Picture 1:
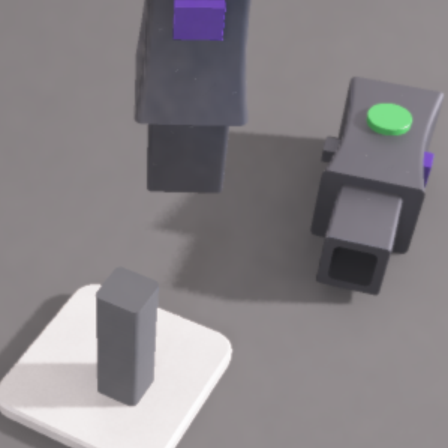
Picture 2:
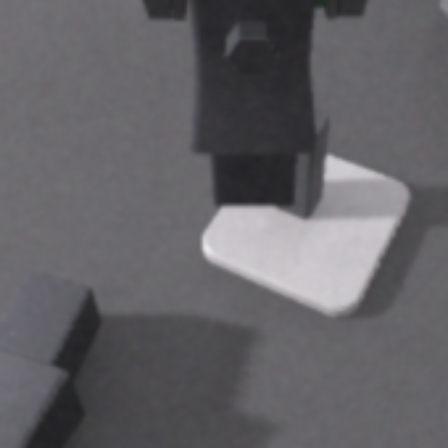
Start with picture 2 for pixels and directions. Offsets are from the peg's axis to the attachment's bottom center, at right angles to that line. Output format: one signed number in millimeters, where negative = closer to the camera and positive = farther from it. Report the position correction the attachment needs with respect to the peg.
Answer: 31.4
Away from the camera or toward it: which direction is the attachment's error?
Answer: Toward the camera.
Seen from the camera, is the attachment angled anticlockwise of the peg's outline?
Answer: Yes
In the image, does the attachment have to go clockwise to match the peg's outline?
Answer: Yes.
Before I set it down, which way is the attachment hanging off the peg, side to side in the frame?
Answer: Left
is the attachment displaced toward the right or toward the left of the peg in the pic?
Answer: toward the left
